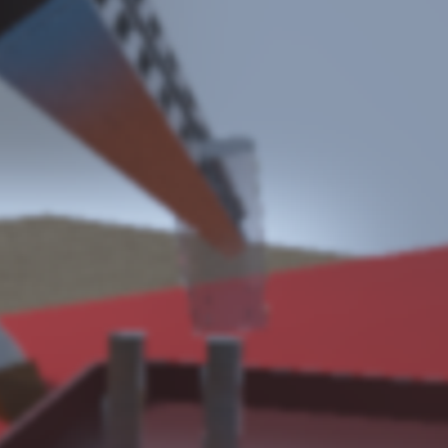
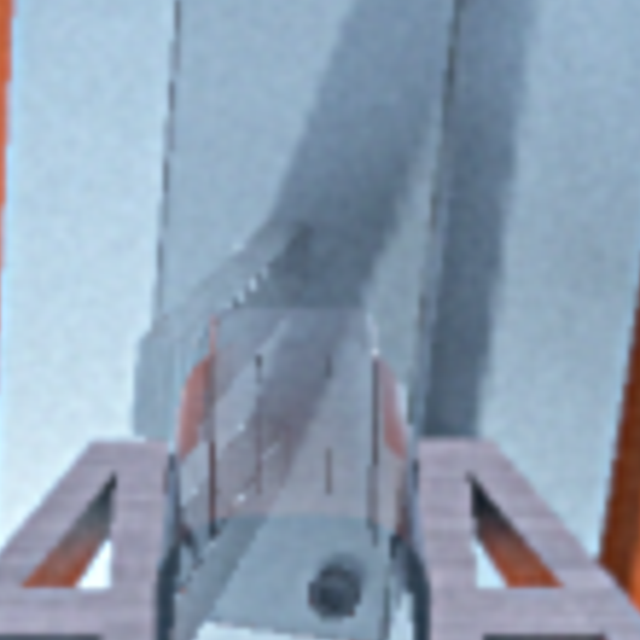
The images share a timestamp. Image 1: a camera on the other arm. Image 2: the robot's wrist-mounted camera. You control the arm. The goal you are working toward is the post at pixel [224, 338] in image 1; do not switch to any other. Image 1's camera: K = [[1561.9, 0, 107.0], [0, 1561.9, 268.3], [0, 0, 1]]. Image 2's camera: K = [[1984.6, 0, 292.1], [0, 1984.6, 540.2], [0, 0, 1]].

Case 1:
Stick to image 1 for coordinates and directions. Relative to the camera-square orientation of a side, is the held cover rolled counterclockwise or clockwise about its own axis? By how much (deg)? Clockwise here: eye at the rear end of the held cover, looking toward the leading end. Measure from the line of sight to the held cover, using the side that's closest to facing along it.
Can't tell exactly from this view: somewhere between 20° clockwise and 9° counterclockwise. I'd look again from closer, or from another side.
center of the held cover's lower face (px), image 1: (230, 323)
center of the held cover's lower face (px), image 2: (292, 403)

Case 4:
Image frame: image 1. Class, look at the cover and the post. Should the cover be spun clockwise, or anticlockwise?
clockwise

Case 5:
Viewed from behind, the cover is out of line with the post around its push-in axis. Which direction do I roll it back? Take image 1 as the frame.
Clockwise

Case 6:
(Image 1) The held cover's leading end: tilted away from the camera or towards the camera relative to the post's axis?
away

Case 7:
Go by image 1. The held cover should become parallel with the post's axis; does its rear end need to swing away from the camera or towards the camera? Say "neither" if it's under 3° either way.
away

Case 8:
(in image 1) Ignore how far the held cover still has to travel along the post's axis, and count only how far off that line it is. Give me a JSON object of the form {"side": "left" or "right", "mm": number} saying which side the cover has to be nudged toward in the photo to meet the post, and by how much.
{"side": "left", "mm": 0.9}

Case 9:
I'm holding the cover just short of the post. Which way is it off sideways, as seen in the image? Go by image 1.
Right.
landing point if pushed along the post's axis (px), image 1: (229, 349)

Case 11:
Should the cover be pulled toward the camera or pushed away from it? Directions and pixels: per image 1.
pushed

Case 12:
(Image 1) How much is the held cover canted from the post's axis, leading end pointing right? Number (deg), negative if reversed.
+8

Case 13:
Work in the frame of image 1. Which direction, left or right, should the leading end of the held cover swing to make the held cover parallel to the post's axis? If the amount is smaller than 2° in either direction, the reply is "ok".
left
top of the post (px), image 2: (162, 390)
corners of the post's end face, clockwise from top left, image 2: (137, 338), (194, 345), (187, 442), (130, 434)
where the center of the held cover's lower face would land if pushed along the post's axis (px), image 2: (304, 385)
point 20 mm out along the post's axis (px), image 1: (228, 234)
